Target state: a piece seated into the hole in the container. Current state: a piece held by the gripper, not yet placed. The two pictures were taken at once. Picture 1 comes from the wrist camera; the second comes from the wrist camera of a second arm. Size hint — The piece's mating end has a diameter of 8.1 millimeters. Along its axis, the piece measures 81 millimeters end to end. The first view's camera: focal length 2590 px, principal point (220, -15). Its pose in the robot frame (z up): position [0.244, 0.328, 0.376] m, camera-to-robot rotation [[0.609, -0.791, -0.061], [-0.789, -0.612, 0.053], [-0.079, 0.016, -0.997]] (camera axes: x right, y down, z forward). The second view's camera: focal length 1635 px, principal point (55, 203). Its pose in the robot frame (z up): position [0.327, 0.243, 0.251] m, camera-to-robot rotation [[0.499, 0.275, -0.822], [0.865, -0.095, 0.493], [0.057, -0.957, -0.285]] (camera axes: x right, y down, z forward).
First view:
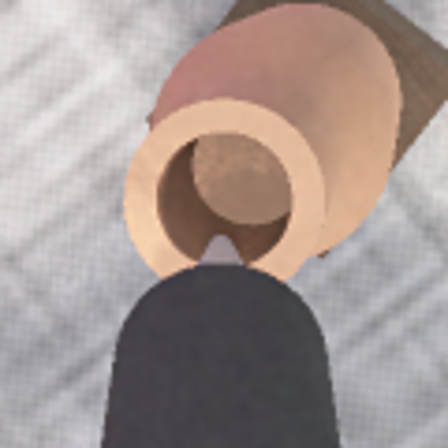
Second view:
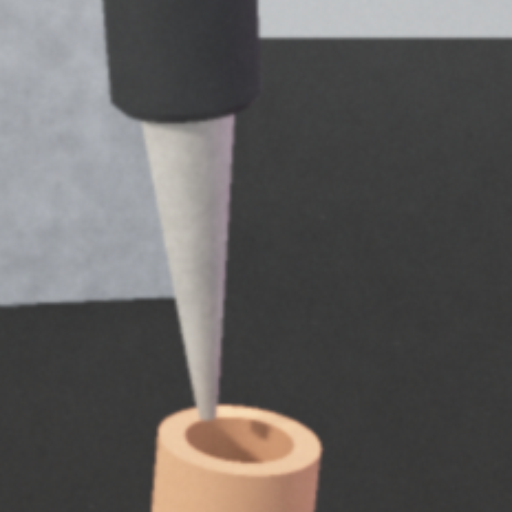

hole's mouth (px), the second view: (239, 439)
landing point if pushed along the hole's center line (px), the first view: (222, 243)
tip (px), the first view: (220, 246)
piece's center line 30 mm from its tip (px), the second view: (186, 96)
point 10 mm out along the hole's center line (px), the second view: (249, 335)
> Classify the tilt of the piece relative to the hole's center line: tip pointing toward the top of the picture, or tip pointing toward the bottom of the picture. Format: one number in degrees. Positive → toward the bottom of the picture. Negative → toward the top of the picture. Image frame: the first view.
-7
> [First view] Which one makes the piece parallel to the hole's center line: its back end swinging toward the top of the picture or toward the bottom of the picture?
up
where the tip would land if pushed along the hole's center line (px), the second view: (206, 431)
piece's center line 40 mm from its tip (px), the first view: (220, 417)
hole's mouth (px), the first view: (224, 200)
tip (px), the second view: (207, 416)
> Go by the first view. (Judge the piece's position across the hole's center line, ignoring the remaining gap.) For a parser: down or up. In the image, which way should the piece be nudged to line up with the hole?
up
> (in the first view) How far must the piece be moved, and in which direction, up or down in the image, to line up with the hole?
3 mm up
